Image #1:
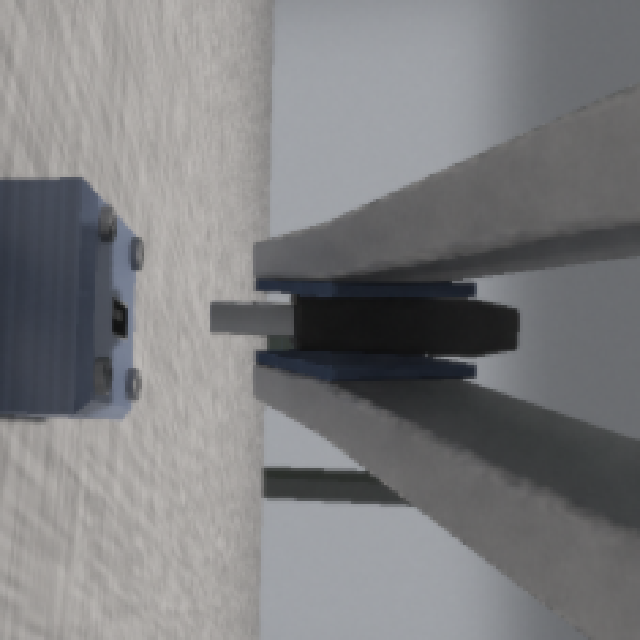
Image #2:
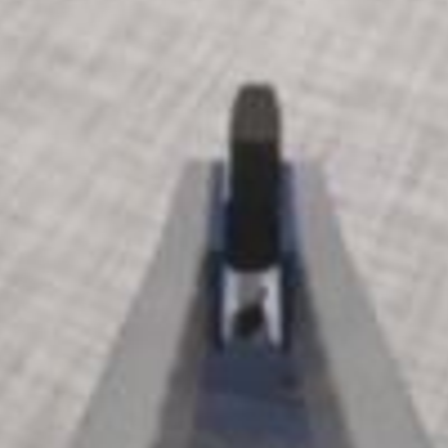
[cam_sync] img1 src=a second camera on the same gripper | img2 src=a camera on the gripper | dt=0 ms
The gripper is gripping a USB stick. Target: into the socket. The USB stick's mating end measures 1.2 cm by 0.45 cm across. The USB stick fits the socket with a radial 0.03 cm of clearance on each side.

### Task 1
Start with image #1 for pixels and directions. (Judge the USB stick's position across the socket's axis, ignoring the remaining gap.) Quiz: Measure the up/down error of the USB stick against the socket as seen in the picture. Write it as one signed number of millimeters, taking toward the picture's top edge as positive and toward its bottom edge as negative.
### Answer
+1 mm
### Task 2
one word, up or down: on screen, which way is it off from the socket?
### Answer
up
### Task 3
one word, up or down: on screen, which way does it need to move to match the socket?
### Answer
down
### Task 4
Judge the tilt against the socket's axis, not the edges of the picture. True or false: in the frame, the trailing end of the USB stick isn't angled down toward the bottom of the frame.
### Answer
False
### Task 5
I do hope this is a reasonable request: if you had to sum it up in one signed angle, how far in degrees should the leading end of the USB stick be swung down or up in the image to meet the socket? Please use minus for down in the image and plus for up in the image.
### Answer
-2°
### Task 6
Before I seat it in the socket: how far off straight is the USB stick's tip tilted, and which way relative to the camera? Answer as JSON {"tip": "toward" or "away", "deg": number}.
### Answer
{"tip": "toward", "deg": 5}
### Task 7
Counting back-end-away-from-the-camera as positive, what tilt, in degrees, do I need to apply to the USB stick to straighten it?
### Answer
-5 degrees
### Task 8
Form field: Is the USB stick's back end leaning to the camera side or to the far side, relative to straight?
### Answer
The back end leans 5° to the far side.
